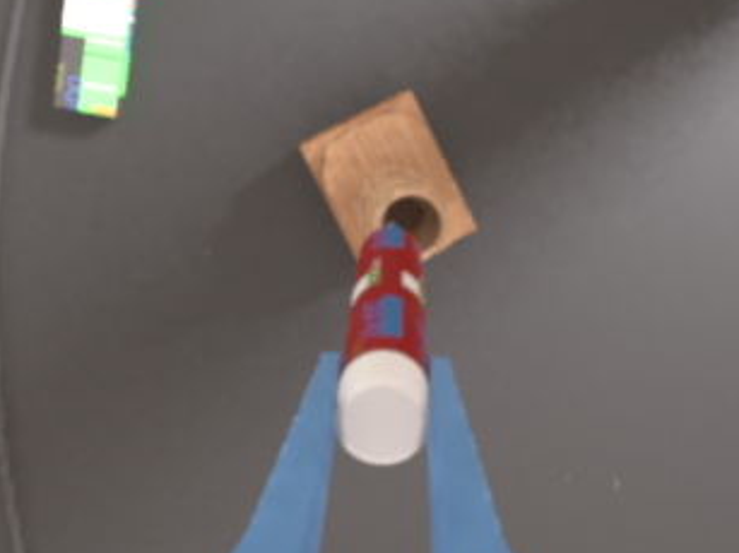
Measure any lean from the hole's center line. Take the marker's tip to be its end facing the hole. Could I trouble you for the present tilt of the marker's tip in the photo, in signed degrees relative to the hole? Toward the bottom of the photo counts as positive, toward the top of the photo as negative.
-6°
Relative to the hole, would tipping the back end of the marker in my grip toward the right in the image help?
Yes
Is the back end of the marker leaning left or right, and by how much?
Left, 5°
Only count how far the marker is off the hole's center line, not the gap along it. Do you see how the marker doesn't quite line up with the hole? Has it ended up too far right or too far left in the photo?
It's ended up too far left.
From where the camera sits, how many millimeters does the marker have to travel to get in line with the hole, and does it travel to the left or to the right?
4.1 mm, to the right
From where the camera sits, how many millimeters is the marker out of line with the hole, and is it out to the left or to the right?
4.1 mm, to the left
